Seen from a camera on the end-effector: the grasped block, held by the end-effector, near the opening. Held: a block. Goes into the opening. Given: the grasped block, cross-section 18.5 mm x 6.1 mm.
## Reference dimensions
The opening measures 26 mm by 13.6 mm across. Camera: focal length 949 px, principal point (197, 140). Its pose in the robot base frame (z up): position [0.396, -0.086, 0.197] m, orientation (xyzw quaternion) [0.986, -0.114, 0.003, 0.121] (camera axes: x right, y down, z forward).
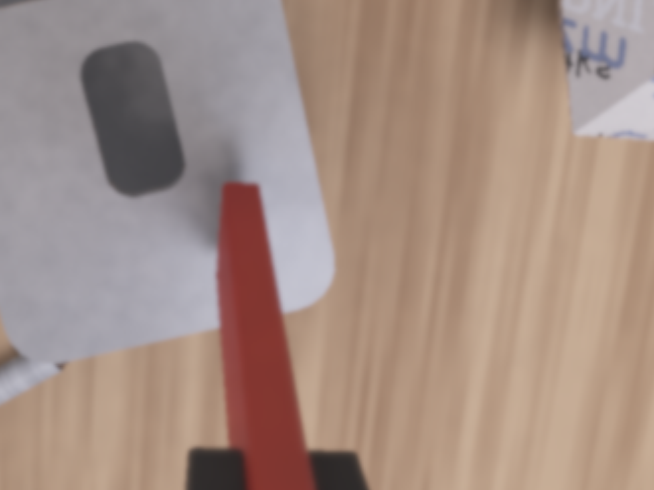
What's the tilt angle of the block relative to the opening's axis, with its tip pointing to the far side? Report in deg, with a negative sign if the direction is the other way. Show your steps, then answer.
Tip at (237, 231)
50 mm back along its center line: (263, 451)
If it were straight, that would be at (270, 381)
The difference has a component of 73.9 px to the far side
At about 8.01 px/mm, that's 73.9 / 8.01 = 9.2 mm
Its rear end leans asin(9.2 / 50) = 11° that way, so its tip points to the near side
=> -11
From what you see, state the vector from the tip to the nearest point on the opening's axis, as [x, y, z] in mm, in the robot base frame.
[-12.6, 20.0, 0.0]
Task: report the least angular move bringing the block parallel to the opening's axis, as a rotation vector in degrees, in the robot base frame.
[-10, 3, 0]
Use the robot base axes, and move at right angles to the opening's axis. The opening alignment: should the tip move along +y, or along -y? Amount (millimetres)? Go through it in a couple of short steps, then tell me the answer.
Move right ≈ -15.7 mm, along [0.99, -0.16, 0.00]
Move to the far side ≈ -17.7 mm, along [-0.16, -0.99, 0.00]
y: -15.7 × -0.16 + -17.7 × -0.99 = 20.0 mm
=> 20.0 mm +y
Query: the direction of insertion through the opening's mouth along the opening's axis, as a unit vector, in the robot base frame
[0.00, 0.00, -1.00]
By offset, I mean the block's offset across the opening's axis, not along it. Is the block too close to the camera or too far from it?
Too far
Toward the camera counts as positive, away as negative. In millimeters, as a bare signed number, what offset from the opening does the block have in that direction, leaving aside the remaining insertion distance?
-17.7
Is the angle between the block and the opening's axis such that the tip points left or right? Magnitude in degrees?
1° right
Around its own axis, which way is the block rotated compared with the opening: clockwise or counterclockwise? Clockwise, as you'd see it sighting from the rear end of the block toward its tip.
Clockwise
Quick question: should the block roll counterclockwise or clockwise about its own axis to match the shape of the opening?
Counterclockwise
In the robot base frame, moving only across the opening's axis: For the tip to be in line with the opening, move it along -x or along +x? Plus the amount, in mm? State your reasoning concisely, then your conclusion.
Move right ≈ -15.7 mm, along [0.99, -0.16, 0.00]
Move to the far side ≈ -17.7 mm, along [-0.16, -0.99, 0.00]
x: -15.7 × 0.99 + -17.7 × -0.16 = -12.7 mm
=> 12.7 mm -x
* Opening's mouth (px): (133, 120)
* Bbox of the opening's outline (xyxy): [81, 41, 184, 196]
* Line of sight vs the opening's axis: 13°
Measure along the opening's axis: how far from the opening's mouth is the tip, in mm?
Unclear from nearly end-on: about 5 to 22 mm. A look from the side would settle it.
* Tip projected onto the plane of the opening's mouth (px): (233, 215)
